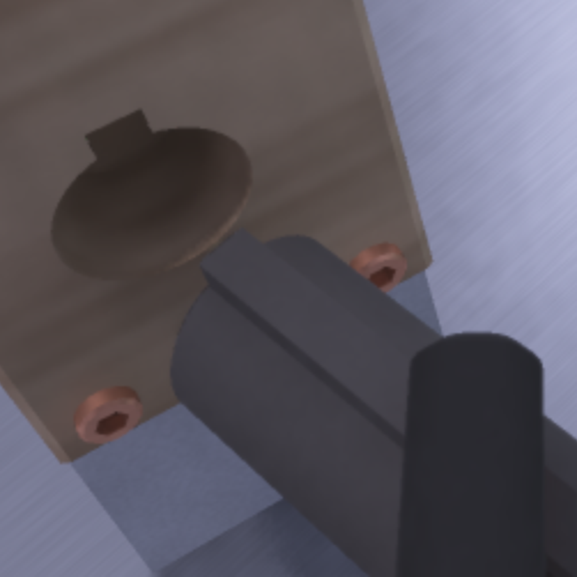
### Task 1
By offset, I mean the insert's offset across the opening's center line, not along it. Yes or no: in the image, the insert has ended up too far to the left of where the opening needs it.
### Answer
No
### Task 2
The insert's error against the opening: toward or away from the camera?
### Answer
Away
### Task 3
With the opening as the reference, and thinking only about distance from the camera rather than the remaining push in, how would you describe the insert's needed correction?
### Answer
Closer to the camera
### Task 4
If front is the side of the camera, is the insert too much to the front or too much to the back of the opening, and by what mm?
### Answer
Too much to the back, 6.2 mm.
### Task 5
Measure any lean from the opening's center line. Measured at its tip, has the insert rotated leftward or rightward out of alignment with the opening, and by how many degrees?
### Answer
Leftward, 18°
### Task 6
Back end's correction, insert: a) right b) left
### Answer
b
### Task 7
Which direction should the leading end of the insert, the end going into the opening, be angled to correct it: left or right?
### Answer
right
